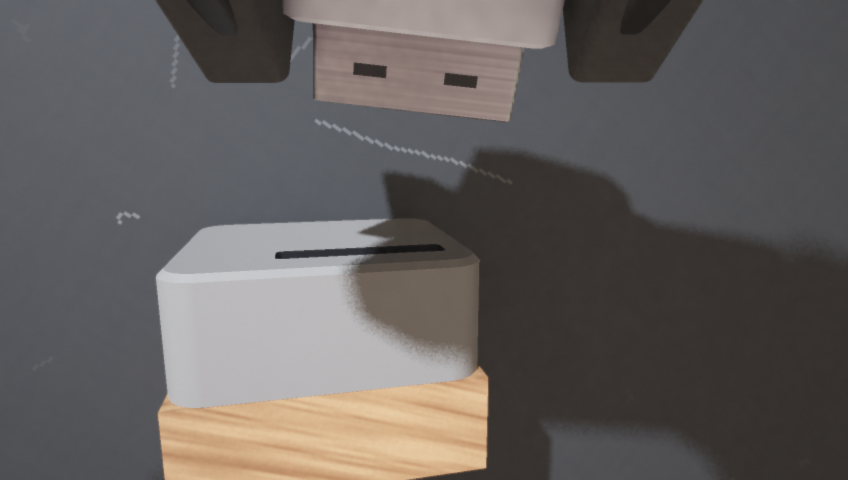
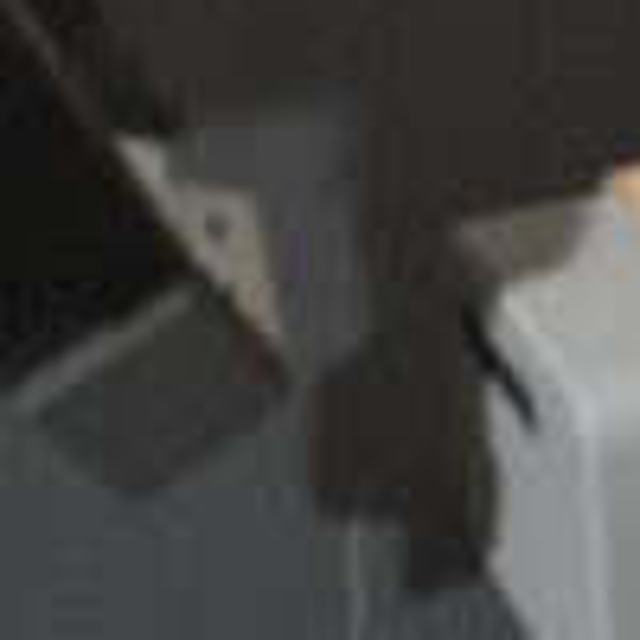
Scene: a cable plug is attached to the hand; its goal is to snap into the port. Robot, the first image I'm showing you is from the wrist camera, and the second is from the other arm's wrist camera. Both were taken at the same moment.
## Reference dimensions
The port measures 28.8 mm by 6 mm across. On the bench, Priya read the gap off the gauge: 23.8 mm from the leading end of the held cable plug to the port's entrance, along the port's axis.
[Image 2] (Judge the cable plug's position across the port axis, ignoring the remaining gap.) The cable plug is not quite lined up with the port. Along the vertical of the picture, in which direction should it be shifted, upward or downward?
Downward
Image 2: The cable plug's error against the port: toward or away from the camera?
Away
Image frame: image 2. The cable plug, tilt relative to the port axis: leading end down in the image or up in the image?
down
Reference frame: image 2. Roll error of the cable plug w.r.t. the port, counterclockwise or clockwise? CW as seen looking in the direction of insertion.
clockwise
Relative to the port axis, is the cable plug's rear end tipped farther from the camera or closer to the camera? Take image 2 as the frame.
closer
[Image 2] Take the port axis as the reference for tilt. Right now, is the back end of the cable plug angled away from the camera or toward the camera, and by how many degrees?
Toward the camera, 9 degrees
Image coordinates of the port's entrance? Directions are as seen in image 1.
[361, 251]
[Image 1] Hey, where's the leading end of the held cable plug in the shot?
[412, 106]
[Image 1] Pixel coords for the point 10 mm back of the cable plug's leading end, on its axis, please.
[419, 35]
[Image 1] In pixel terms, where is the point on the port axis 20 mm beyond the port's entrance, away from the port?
[359, 132]
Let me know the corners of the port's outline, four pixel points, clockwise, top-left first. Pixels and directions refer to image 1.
[275, 251], [438, 243], [447, 250], [274, 259]
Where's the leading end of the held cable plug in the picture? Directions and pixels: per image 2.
[261, 289]
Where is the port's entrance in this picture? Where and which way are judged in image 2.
[495, 362]
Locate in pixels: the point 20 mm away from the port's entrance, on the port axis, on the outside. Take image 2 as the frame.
[321, 400]
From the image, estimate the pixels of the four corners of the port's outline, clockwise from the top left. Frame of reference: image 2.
[456, 287], [534, 396], [538, 444], [460, 332]
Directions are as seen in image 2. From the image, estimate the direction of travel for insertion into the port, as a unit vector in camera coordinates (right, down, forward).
[0.95, -0.21, 0.22]
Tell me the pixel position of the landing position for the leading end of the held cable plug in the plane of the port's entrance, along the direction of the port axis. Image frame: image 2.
[469, 247]
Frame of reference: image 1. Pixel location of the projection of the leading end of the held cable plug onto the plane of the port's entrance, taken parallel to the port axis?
[413, 264]
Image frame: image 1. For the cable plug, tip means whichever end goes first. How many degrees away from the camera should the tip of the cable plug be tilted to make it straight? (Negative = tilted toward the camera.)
-21°
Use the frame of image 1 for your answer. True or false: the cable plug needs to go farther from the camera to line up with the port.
True
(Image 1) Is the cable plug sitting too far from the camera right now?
No
